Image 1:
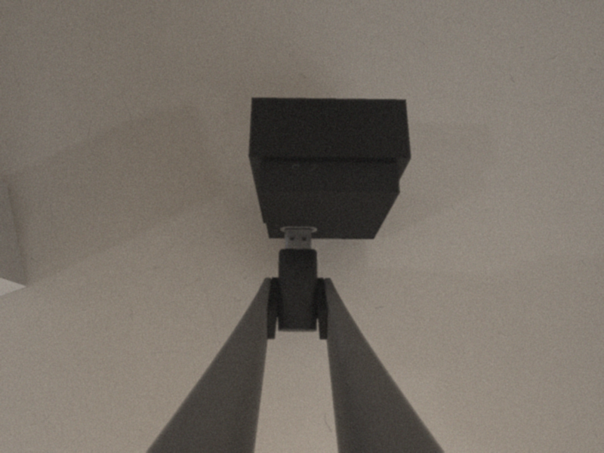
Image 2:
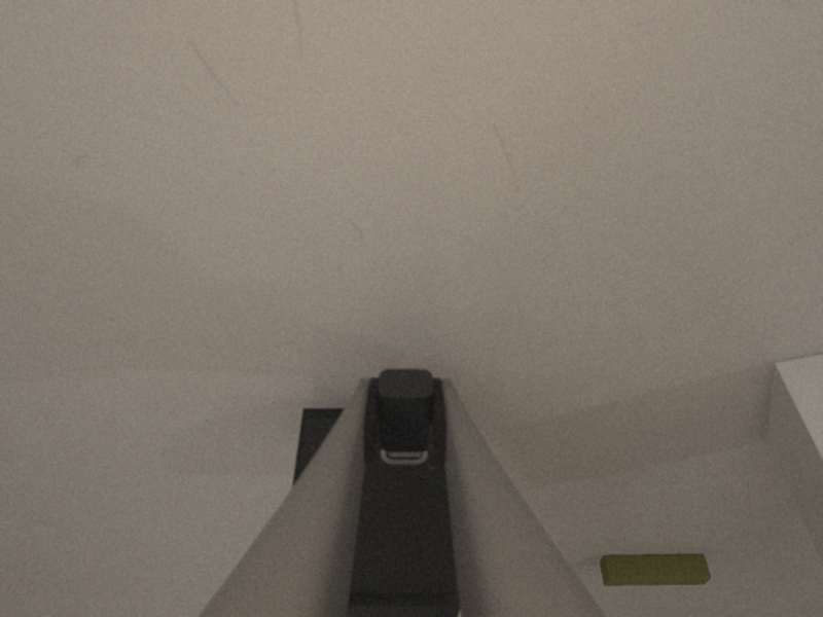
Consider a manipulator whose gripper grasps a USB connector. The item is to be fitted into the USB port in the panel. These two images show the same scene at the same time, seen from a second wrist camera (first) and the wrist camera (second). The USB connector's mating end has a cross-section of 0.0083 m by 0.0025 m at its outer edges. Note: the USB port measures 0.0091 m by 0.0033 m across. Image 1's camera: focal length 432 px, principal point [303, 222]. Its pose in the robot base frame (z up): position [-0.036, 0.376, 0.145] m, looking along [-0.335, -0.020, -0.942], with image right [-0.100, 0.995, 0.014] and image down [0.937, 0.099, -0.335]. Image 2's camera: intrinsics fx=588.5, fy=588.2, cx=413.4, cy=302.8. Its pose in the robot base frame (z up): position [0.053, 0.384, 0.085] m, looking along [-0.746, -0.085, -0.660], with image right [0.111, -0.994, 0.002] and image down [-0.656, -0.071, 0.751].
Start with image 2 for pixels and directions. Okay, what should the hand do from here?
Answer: It's lined up and straight, so push it straight in.
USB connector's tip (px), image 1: [298, 230]
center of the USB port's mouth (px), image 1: [298, 229]
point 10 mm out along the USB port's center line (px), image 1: [298, 260]
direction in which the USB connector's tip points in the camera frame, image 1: [0.00, -0.94, 0.33]
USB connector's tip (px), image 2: [405, 452]
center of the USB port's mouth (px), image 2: [404, 453]
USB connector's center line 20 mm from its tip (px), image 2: [405, 410]
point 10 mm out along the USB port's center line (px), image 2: [404, 433]
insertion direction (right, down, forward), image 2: [-0.02, 0.66, 0.75]
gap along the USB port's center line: 0.2 mm
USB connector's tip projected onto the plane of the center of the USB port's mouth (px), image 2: [405, 453]
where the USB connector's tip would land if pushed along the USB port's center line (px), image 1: [298, 229]
